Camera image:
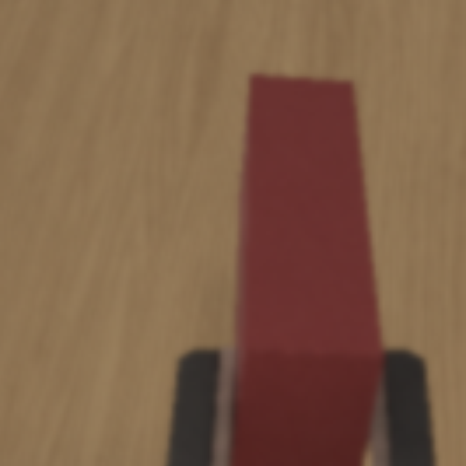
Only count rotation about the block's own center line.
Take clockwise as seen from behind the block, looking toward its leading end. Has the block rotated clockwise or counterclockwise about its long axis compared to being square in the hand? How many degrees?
clockwise, 5°
